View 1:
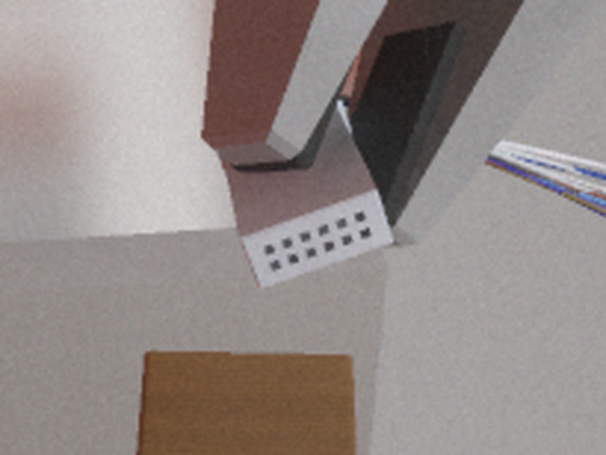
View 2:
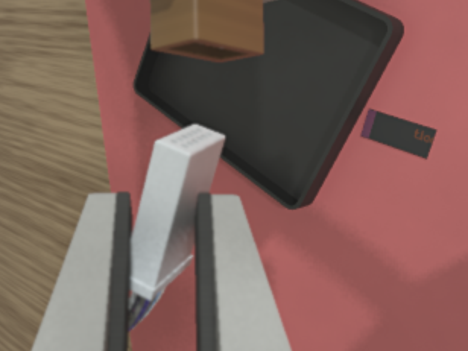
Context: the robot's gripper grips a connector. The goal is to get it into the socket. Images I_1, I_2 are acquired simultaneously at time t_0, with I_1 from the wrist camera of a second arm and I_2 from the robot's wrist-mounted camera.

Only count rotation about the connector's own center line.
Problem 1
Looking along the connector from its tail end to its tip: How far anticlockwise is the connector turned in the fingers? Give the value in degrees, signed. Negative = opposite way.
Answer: 28.3
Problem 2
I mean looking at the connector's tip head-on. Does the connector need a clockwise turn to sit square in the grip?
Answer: no
